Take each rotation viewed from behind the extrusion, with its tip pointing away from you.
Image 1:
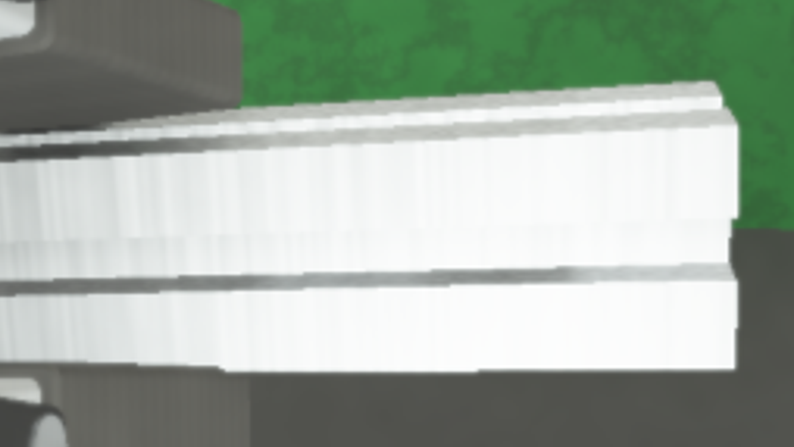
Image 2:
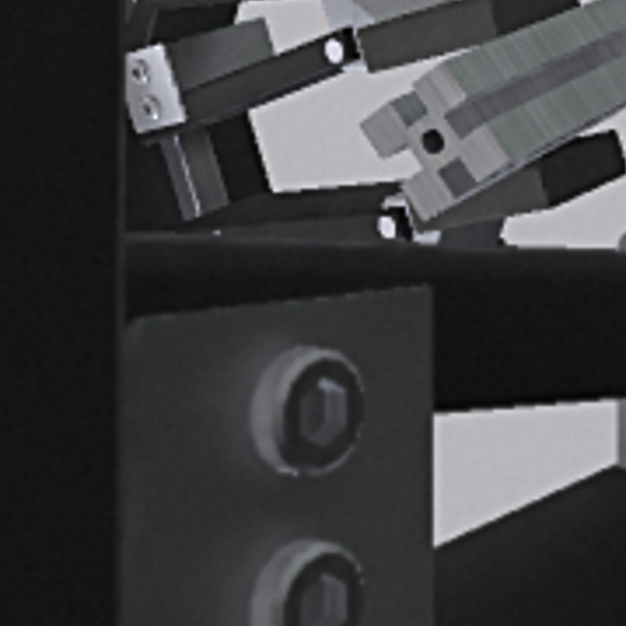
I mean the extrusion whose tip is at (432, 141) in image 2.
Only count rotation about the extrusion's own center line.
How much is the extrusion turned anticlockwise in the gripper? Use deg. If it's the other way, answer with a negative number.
-19
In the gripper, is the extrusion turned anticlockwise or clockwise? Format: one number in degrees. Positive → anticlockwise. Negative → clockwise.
-19
